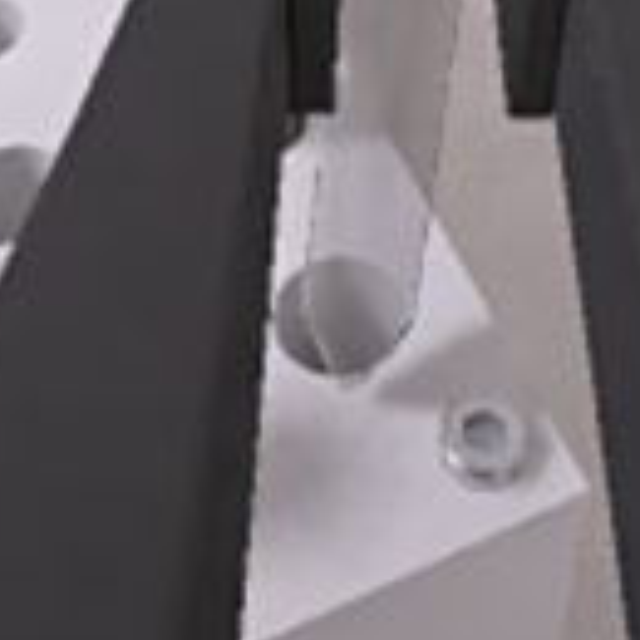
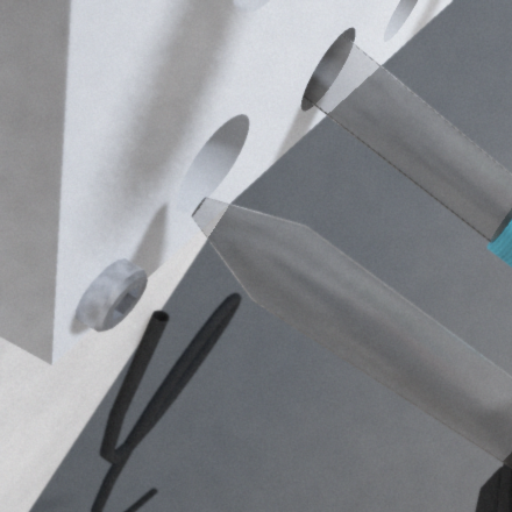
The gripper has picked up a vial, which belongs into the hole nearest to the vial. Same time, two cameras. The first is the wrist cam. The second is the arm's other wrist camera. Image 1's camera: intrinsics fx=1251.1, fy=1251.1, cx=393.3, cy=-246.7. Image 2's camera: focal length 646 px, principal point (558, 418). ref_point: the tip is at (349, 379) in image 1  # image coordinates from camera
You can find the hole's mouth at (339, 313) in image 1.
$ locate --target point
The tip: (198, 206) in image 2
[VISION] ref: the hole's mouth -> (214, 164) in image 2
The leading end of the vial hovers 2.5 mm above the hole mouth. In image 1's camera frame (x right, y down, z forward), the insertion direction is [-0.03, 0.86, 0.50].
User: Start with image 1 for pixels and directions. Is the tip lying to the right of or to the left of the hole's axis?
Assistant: Right
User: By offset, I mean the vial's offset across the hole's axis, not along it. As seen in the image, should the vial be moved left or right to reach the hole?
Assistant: Left
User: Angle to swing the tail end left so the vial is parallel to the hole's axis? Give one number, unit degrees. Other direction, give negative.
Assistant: 5
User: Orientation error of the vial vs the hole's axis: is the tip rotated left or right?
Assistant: Left
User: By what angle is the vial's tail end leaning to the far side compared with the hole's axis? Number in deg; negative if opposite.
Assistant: 8
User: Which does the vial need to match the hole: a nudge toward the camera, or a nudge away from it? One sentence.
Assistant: It needs a nudge away from the camera.
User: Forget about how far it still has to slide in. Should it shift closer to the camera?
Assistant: No
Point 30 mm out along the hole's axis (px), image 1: (342, 25)
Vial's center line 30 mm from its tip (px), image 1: (393, 35)
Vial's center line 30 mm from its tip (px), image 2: (476, 399)
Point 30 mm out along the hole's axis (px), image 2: (481, 353)
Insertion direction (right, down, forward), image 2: [-0.78, -0.54, -0.32]
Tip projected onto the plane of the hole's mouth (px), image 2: (170, 187)
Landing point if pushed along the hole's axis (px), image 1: (348, 399)
